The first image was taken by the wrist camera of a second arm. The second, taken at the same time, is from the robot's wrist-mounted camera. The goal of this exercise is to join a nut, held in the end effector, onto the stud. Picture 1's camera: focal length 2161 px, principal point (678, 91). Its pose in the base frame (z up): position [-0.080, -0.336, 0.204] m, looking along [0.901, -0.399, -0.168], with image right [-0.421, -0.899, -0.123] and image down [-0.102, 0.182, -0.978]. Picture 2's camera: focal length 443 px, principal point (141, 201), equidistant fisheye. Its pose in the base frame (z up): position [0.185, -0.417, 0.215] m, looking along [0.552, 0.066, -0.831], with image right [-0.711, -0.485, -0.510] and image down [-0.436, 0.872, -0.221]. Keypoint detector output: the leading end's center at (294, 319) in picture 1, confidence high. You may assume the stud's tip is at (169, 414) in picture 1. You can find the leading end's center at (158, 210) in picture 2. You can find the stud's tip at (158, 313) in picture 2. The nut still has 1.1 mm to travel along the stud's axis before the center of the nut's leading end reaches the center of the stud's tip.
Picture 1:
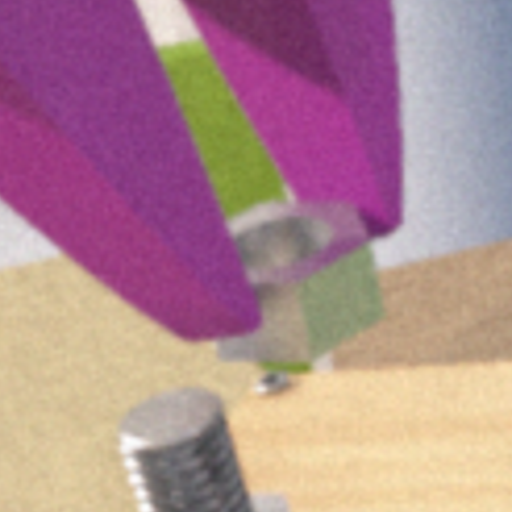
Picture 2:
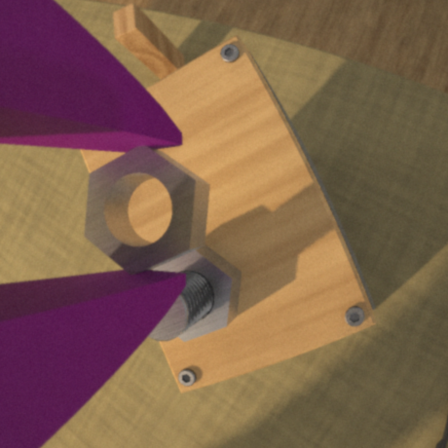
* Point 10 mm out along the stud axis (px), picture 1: (151, 355)
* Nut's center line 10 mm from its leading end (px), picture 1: (283, 262)
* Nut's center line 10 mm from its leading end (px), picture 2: (143, 209)
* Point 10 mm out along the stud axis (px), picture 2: (142, 322)
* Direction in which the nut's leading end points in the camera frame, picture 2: [0.38, 0.03, 0.93]
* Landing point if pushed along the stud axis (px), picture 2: (159, 210)
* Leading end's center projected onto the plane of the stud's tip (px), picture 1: (296, 325)
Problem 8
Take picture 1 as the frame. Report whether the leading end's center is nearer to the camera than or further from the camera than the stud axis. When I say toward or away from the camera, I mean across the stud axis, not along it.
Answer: Further
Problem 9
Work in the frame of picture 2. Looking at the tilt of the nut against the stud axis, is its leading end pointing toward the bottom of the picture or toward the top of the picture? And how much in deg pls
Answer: 0°
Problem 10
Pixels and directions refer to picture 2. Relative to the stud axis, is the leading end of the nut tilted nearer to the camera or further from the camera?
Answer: Further
